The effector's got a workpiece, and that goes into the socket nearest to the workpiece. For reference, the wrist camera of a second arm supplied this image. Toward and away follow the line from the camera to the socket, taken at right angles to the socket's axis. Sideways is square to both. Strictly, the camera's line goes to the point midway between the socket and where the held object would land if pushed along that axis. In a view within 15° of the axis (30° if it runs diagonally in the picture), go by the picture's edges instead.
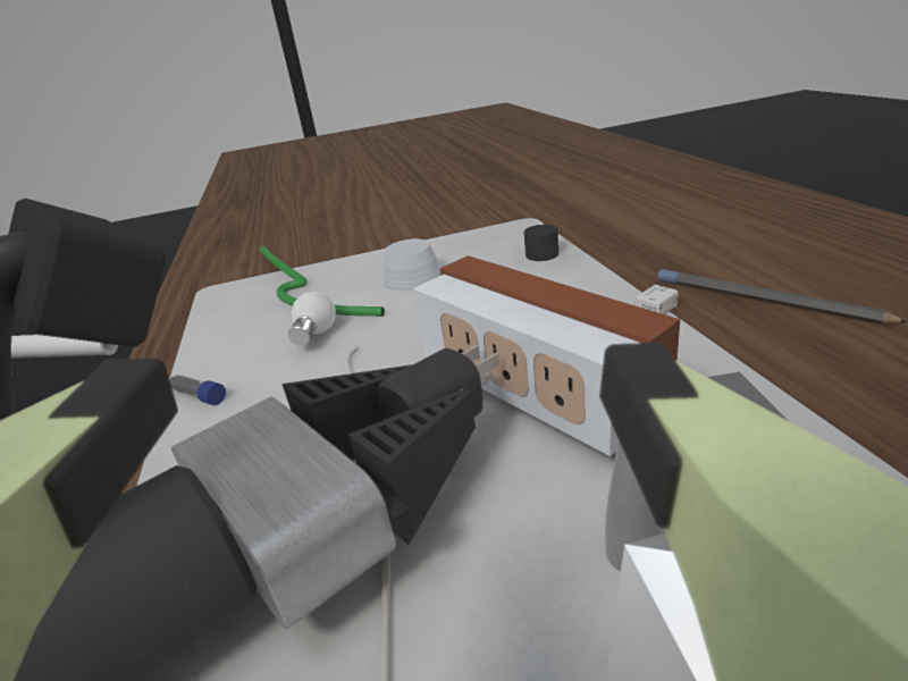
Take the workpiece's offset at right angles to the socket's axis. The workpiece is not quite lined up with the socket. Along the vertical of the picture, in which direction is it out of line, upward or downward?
Upward
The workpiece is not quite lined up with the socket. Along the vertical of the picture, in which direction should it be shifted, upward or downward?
Downward
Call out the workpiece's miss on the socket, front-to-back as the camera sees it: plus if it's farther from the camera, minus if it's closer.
+5 mm
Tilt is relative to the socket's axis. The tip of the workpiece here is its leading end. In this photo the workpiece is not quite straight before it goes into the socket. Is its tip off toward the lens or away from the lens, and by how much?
Away from the lens, 2.5°
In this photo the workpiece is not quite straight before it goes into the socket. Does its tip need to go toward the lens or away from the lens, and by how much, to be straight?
Toward the lens, 2.5°
